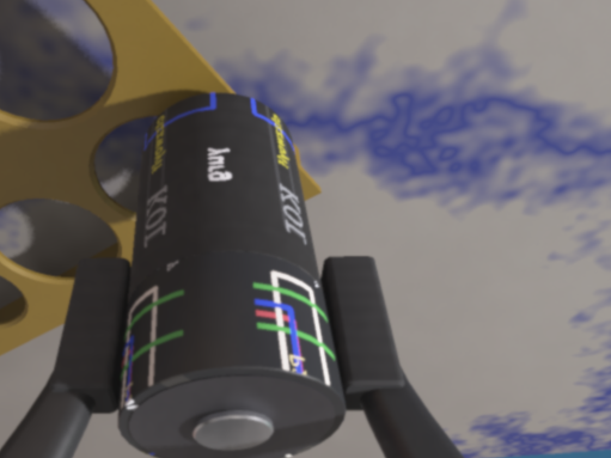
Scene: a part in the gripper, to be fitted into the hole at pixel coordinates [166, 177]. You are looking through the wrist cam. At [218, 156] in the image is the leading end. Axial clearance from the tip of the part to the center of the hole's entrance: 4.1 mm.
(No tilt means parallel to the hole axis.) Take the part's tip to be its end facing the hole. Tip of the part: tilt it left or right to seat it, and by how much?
Right by 2°

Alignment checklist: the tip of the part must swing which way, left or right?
right

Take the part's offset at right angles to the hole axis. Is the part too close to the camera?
Yes.

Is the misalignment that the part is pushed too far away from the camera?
No

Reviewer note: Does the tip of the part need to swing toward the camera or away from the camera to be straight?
The tip needs to swing 2° toward the camera.

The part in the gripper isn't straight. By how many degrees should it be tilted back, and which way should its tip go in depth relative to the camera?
2°, tip toward the camera

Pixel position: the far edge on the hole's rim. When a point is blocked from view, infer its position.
[165, 224]

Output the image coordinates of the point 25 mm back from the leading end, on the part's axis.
[222, 241]

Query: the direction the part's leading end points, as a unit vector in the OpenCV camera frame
[-0.06, -0.73, 0.68]

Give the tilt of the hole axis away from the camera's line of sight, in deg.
43

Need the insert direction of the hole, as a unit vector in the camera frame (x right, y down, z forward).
[-0.02, -0.75, 0.66]

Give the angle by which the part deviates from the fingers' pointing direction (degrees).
2

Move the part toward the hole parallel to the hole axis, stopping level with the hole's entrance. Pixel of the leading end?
[218, 144]

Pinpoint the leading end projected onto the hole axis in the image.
[165, 189]

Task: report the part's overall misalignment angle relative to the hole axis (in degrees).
3
